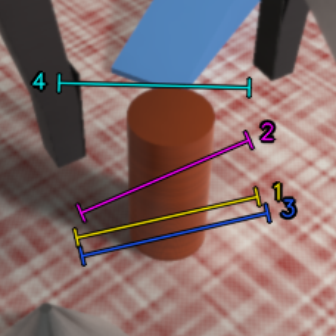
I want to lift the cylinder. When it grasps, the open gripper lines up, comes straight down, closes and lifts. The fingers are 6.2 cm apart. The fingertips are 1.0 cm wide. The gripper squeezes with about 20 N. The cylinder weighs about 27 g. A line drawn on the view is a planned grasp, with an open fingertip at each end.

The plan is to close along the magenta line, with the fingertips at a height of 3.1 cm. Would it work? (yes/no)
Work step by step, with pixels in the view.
Open fingertips: (81, 212) and (248, 140)
Way in: clear.
The fingers overlap it by 2.3 cm from their tips.
Width at the pads: 2.5 cm
Once gripped, the pads press on it head-on.
Weight: about 27 g
Center of mass: (169, 176), 0.2 cm horizontally from the middle of where it's gripped
The pads can hold that.
Answer: yes
